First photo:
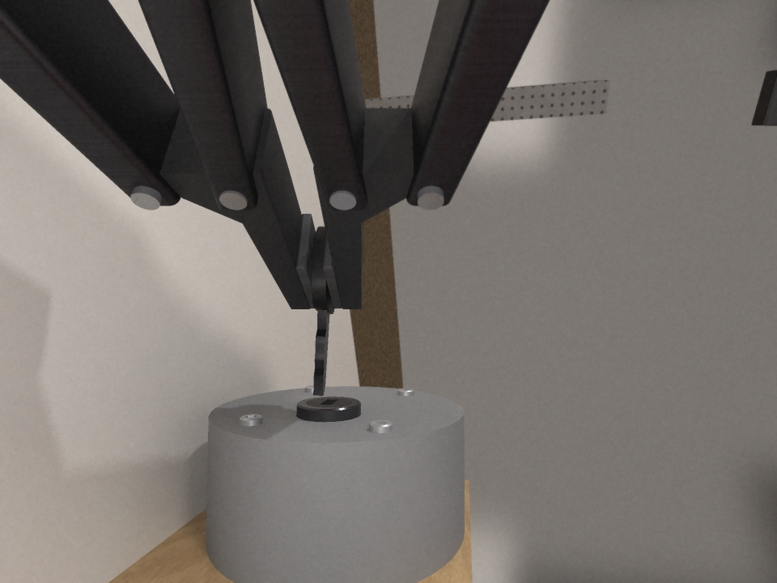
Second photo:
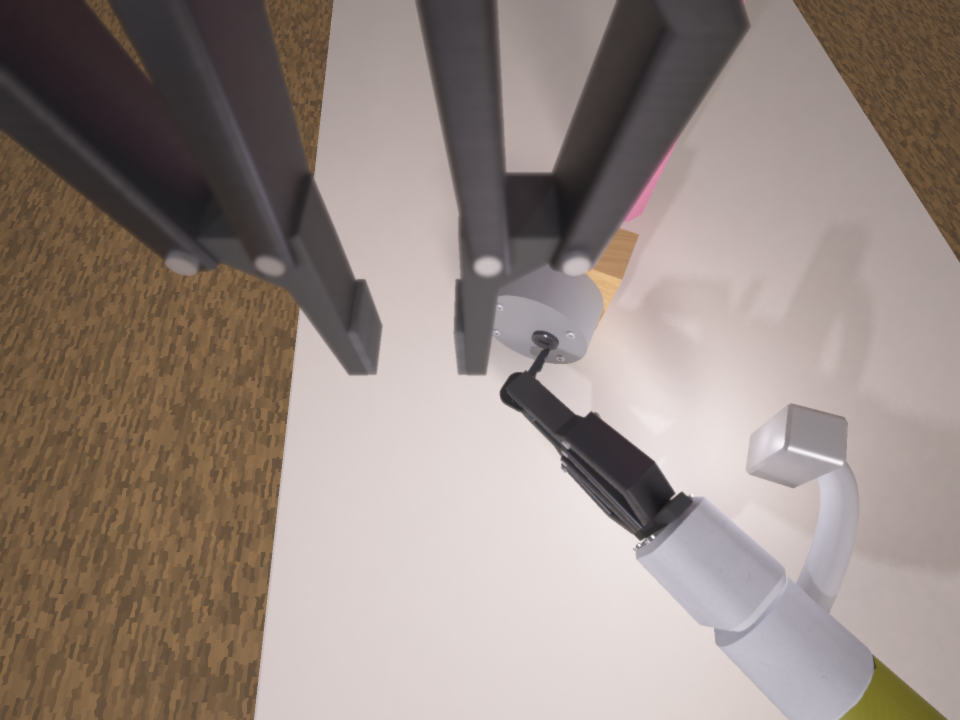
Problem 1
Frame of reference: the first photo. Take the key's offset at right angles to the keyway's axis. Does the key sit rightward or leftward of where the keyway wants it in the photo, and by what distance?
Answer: Leftward, 2.8 mm
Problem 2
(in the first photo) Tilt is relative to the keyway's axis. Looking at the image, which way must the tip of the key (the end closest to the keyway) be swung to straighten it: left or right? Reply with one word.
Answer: right
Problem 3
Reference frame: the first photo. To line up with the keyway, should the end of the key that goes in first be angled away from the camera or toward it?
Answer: away
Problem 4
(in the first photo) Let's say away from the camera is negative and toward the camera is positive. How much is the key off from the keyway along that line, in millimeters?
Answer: +3.5 mm
